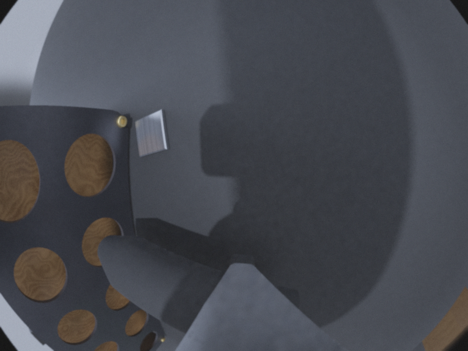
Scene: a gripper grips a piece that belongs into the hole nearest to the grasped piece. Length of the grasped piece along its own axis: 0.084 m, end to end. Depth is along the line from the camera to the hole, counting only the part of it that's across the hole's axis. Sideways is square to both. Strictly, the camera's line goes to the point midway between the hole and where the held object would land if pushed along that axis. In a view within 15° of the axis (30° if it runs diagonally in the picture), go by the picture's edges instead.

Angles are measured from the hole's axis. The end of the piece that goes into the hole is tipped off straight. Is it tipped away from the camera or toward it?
toward
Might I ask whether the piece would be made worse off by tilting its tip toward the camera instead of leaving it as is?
Yes
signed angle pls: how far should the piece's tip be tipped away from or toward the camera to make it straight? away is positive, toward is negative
+2°
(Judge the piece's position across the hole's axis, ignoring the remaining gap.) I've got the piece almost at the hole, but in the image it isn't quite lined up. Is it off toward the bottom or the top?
bottom
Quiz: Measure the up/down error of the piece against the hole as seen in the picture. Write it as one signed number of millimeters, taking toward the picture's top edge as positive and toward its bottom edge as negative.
-0.9 mm
